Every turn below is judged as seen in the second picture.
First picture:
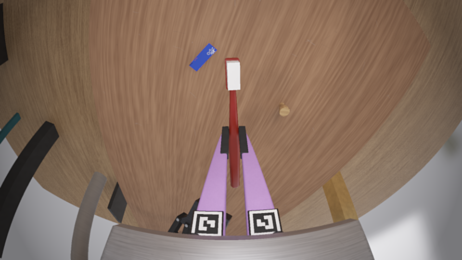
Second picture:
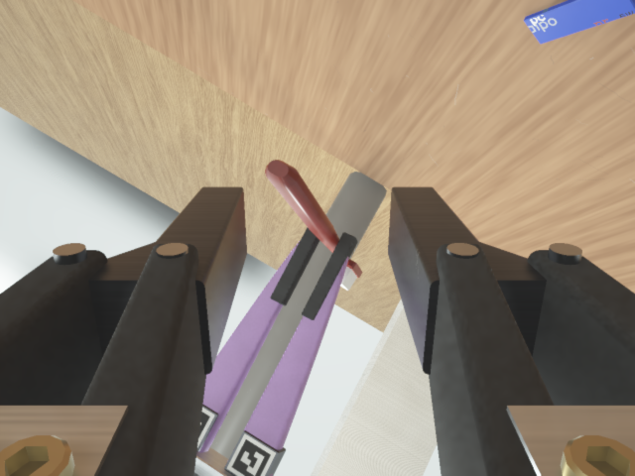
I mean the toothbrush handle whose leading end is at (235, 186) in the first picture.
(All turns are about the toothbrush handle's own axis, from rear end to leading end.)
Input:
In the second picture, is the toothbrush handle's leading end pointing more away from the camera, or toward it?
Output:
Toward
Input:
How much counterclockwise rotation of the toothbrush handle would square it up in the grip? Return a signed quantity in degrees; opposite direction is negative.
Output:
6
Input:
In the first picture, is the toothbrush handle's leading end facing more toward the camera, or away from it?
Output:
Away
